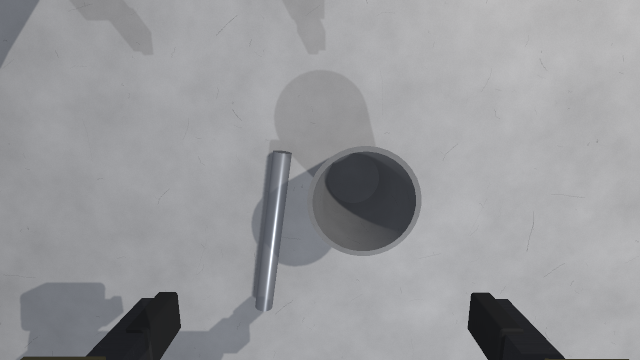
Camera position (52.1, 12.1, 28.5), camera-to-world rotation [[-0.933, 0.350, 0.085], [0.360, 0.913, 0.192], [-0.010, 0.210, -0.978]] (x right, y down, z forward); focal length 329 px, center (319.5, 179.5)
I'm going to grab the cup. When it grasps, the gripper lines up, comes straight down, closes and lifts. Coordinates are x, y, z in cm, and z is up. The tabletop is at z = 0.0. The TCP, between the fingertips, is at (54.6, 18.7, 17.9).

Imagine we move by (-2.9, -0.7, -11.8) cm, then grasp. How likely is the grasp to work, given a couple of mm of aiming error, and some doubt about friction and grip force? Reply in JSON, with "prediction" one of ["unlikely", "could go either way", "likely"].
{"prediction": "likely"}
